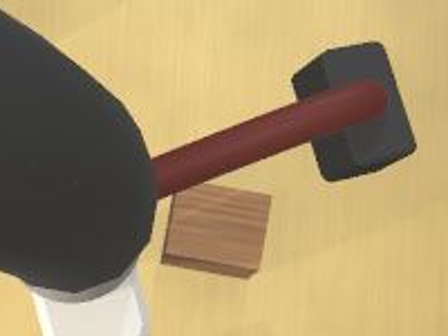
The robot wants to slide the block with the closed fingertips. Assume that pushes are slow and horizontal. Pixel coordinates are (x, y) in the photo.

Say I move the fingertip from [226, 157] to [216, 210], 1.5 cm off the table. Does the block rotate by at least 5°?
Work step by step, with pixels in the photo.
In the photo, it goes mostly down.
The center of mass is at [214, 230].
The push's line passes through the center of mass.
Pushing down, through the center of mass, slides it with almost no turn.
Answer: No.
